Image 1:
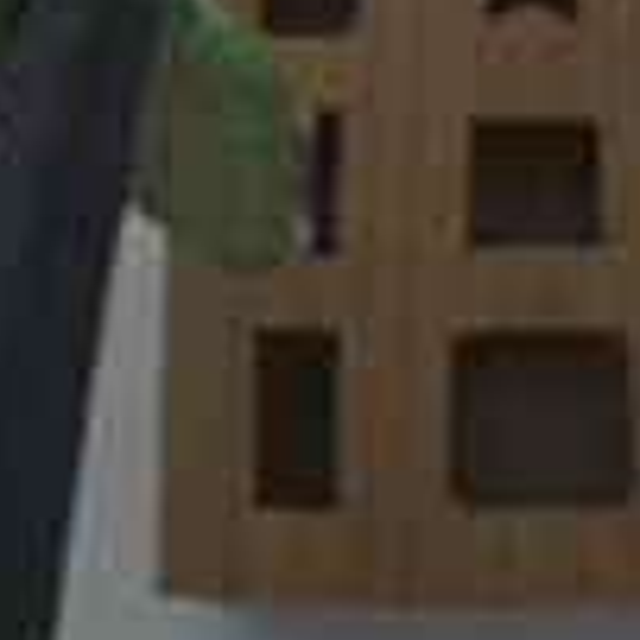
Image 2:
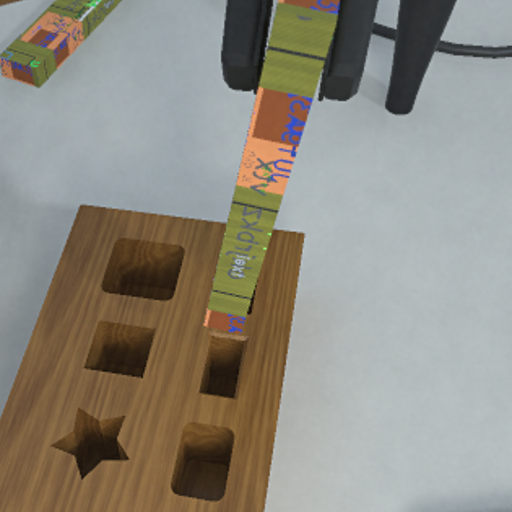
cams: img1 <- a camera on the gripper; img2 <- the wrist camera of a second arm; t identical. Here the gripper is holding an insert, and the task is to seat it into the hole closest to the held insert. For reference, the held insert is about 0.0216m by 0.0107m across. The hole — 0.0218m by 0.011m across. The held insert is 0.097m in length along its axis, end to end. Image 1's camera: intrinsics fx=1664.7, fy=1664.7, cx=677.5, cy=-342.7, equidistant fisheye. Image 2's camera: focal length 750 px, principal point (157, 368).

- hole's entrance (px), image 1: (301, 183)
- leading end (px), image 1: (270, 188)
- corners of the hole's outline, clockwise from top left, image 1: (266, 110), (341, 110), (337, 258), (260, 256)
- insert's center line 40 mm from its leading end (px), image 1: (157, 93)
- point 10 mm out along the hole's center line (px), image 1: (288, 165)
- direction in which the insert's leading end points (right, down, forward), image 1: [0.08, 0.53, 0.84]
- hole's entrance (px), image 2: (222, 364)
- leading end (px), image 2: (228, 300)
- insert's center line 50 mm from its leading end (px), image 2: (261, 173)
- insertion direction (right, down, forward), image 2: [0.04, 0.55, 0.84]
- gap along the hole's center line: 23.6 mm
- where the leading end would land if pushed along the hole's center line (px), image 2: (225, 346)
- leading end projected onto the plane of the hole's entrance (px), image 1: (301, 229)
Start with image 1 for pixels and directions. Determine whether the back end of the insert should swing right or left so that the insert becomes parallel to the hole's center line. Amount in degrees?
right, 7 degrees
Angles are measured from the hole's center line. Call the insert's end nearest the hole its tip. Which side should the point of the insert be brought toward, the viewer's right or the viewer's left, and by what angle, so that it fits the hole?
The viewer's left, 7°
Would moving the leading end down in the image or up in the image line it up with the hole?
up
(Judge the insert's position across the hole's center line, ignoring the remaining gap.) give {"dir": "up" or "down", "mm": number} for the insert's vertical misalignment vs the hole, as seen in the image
{"dir": "down", "mm": 6.8}
